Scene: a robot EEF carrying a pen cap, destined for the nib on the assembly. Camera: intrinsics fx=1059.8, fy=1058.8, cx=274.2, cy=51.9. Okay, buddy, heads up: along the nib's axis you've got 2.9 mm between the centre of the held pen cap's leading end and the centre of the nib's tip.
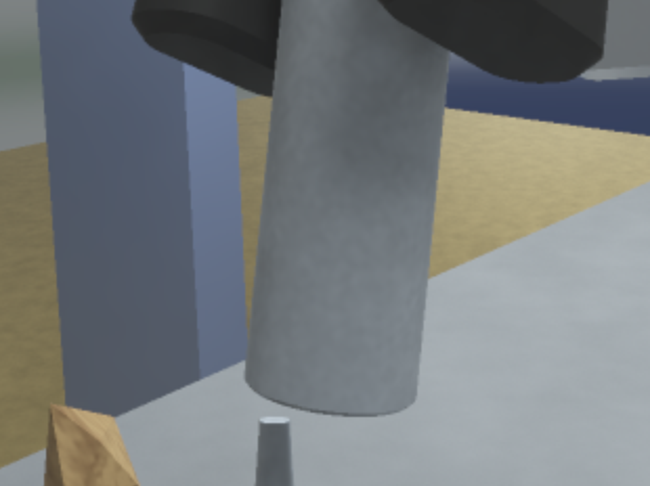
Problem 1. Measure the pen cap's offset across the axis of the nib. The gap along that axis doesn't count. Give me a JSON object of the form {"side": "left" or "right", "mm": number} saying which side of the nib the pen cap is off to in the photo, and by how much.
{"side": "right", "mm": 3.6}
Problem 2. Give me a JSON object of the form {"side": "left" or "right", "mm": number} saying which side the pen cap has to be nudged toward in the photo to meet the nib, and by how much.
{"side": "left", "mm": 3.6}
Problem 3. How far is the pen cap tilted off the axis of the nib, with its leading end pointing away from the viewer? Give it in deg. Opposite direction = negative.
5
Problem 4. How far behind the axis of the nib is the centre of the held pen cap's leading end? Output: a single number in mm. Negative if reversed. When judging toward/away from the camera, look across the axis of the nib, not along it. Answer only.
-4.4
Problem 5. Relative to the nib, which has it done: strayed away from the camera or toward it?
toward
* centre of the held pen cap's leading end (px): [329, 389]
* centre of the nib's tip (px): [274, 420]
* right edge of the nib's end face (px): [289, 420]
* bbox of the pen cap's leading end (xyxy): [244, 365, 415, 418]
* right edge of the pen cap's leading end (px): [415, 399]
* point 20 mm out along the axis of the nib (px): [274, 123]
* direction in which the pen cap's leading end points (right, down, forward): [-0.10, 0.99, -0.03]
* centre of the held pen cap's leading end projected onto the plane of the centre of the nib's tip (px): [329, 436]
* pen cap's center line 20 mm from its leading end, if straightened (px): [327, 77]
